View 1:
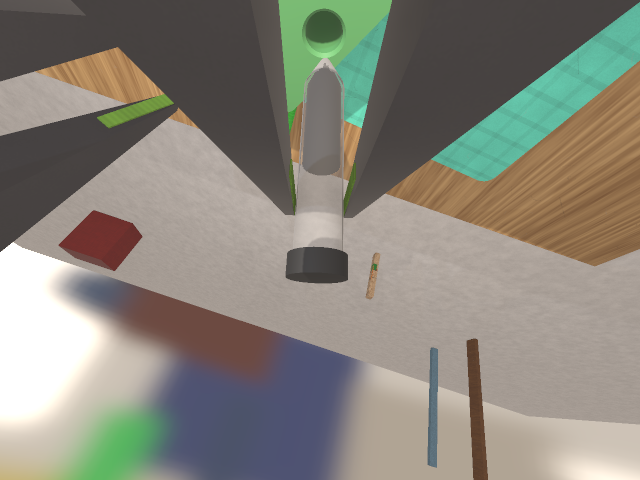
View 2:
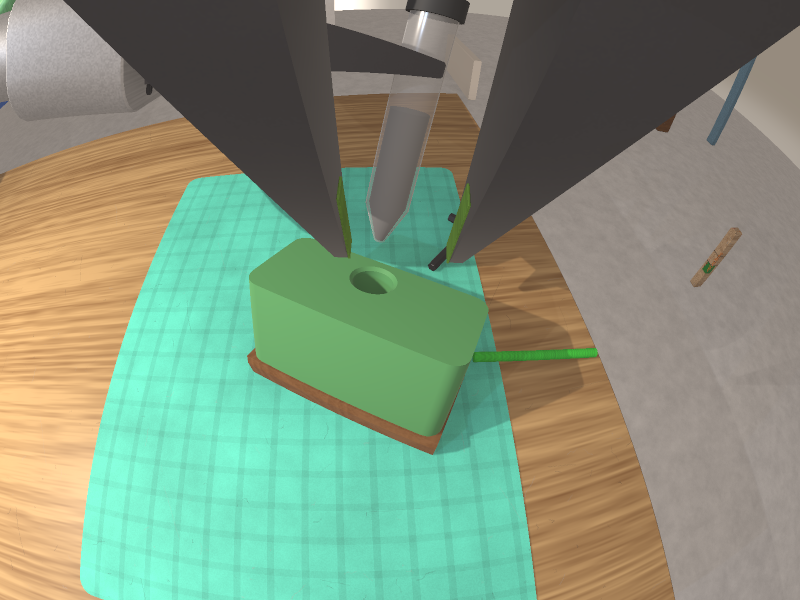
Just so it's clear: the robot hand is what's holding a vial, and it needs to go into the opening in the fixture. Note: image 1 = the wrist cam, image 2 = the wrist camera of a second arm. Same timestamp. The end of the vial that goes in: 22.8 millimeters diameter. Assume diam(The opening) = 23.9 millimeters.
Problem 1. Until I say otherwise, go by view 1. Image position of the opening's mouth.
[323, 35]
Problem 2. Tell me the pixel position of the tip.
[325, 62]
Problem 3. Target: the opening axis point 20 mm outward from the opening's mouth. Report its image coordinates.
[323, 56]
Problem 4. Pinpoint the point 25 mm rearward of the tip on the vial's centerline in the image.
[324, 94]
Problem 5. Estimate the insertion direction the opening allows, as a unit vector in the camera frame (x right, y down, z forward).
[0.03, -0.93, 0.38]
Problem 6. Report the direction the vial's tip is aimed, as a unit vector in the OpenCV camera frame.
[0.04, -0.95, 0.31]
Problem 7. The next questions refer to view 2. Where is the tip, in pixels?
[379, 239]
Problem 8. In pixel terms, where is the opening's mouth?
[373, 279]
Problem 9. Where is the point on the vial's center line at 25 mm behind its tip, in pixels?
[389, 198]
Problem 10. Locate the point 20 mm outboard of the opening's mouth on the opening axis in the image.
[378, 249]
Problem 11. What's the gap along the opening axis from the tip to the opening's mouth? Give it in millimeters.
25.4 mm
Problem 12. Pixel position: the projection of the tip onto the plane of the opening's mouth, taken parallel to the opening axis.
[373, 278]
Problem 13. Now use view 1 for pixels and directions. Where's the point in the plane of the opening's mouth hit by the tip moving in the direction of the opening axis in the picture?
[326, 35]
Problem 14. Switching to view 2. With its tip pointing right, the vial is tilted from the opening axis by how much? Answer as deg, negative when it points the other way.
-3
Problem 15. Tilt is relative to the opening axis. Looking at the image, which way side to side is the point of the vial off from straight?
Left
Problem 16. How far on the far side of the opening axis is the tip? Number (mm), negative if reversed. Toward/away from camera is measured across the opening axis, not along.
+1.5
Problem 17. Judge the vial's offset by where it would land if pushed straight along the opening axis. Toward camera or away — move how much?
1.5 mm toward the camera.
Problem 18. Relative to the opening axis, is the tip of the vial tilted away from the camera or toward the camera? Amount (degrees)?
toward, 1°
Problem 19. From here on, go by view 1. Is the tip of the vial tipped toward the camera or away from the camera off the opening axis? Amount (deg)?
toward, 4°
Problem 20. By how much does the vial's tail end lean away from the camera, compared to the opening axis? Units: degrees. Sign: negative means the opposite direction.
+4
